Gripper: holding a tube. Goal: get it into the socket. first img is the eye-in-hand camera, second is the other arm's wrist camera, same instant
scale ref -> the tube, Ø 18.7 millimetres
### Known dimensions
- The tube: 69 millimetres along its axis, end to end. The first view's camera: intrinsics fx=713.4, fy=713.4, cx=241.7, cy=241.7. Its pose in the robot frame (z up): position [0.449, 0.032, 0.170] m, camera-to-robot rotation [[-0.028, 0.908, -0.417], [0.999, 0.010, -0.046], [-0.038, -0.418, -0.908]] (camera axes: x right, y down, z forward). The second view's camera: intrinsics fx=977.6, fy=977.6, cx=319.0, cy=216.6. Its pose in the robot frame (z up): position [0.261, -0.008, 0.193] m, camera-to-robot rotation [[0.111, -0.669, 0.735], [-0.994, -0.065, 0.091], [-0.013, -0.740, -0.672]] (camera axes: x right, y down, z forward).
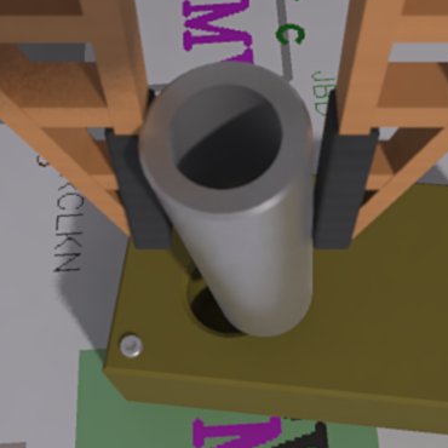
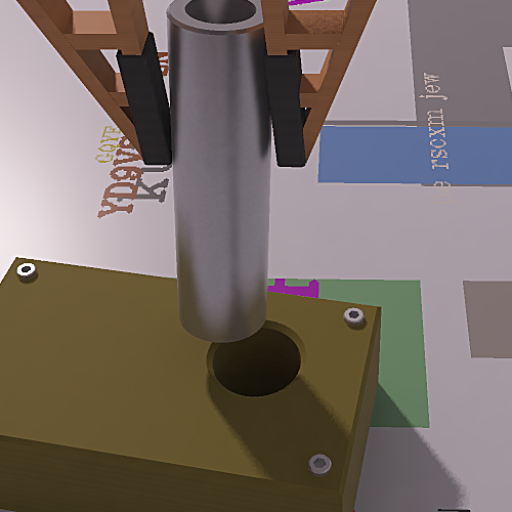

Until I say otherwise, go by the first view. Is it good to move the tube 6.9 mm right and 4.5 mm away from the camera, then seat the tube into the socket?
Not yet. That move goes the wrong way. Swing the tube's top 4 deg right and 7 deg away from the camera, pivoting on its lower end. Move the tube 6.9 mm left and 4.5 mm away from the camera. Then guide it straight in.
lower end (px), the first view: (264, 289)
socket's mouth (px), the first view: (231, 288)
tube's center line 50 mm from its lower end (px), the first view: (241, 199)
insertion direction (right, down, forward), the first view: [0.04, 0.42, 0.91]
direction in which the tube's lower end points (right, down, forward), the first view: [0.09, 0.30, 0.95]
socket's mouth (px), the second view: (256, 357)
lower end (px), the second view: (222, 312)
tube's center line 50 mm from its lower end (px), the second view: (221, 106)
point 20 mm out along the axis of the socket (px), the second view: (250, 293)
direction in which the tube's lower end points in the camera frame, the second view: [-0.05, 0.81, 0.58]
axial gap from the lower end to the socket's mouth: 9.3 mm
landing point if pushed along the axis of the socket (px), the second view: (226, 341)
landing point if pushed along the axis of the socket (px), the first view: (265, 305)

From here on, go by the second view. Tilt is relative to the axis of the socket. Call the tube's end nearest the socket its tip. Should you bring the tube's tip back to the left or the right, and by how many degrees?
The right, 5°
